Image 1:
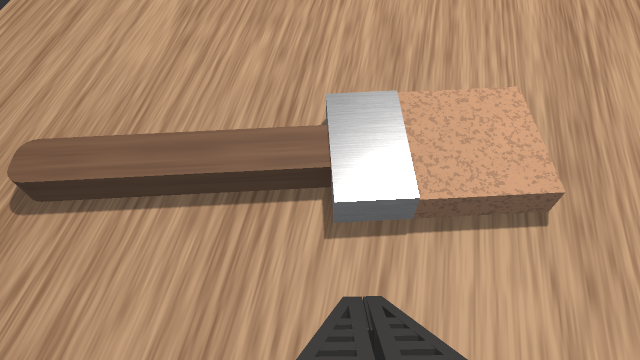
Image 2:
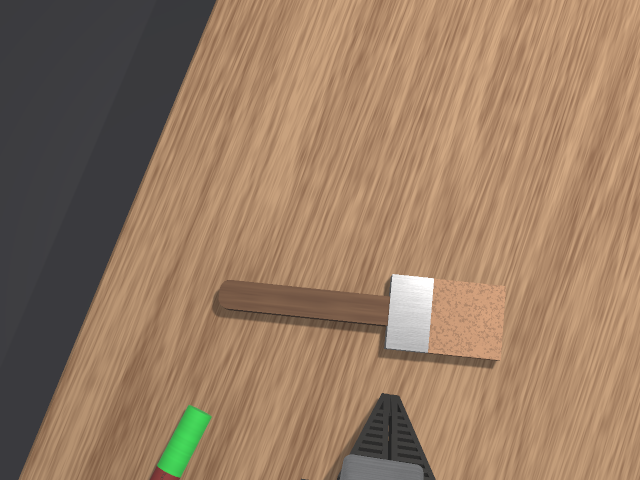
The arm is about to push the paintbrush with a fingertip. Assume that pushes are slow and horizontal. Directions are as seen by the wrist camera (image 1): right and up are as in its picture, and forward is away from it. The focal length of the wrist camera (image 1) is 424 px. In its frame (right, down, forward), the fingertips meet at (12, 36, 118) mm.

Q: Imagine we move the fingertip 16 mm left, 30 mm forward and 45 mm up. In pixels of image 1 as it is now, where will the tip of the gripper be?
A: (308, 156)

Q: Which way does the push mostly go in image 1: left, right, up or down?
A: up

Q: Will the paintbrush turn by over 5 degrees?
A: Yes
